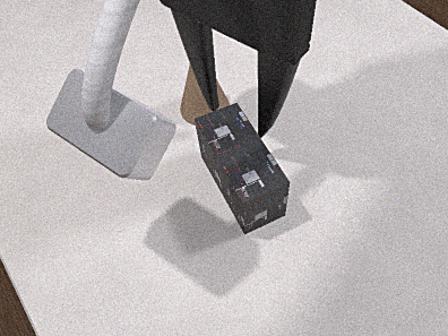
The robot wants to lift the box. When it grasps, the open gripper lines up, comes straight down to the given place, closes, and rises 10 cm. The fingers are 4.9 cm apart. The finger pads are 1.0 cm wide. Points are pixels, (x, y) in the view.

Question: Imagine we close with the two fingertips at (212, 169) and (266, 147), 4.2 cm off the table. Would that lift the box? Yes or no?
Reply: Yes
